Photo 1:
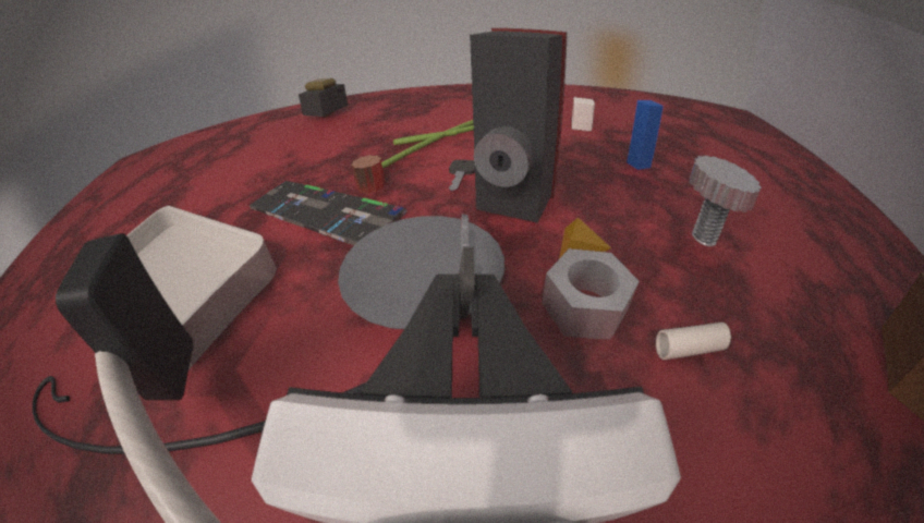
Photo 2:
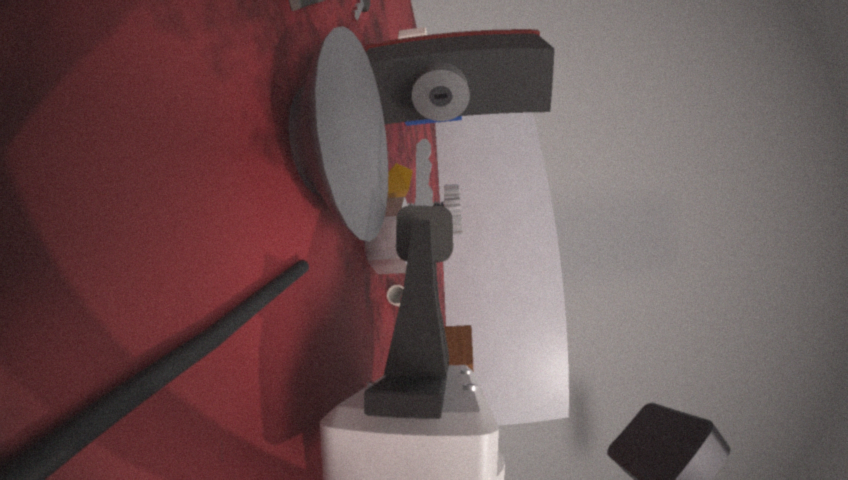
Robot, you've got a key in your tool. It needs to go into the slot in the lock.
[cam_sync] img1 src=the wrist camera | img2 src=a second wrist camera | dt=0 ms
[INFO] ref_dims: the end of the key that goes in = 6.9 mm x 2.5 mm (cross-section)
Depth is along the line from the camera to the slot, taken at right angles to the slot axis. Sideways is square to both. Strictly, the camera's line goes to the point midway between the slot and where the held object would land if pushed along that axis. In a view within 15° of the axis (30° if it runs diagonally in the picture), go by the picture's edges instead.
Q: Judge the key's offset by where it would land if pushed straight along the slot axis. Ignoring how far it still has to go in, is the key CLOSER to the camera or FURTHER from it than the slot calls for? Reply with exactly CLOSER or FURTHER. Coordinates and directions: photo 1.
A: FURTHER
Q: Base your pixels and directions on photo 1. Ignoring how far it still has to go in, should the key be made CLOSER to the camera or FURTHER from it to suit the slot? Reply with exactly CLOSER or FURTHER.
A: CLOSER
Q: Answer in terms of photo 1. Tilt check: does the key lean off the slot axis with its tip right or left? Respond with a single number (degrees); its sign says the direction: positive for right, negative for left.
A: -22
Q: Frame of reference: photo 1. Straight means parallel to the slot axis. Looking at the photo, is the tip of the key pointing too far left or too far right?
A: It's pointing too far left.
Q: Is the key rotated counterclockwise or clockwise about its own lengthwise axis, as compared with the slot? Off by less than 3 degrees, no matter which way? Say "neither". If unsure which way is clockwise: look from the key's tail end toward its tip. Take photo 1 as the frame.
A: clockwise
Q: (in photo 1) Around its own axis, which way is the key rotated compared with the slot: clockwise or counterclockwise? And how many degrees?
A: clockwise, 10 degrees
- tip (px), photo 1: (464, 216)
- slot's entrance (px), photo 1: (500, 161)
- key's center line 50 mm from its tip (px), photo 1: (465, 299)
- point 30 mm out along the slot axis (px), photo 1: (478, 185)
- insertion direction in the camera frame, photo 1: [0.43, -0.61, 0.67]
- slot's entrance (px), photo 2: (440, 96)
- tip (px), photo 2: (424, 140)
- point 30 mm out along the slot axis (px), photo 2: (441, 121)
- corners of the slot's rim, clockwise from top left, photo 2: (433, 94), (447, 93), (447, 97), (434, 99)
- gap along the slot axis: 0.047 m
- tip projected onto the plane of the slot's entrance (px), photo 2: (426, 97)
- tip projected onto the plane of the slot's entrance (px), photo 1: (499, 173)
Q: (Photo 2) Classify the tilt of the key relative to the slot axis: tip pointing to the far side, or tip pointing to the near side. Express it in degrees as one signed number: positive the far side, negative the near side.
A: -25
